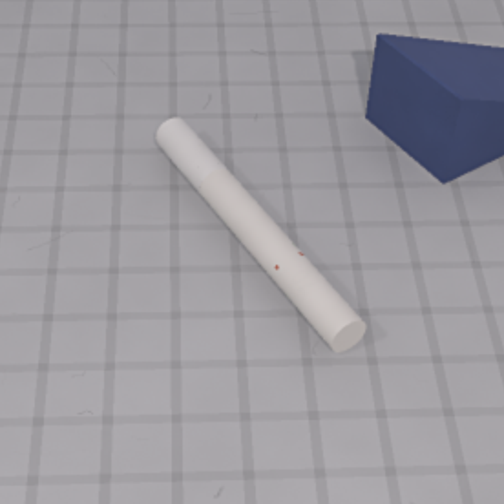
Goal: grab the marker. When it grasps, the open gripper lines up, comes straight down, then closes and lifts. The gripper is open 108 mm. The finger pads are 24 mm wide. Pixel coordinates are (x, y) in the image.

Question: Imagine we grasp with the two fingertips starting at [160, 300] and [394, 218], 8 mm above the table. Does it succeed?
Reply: Yes.
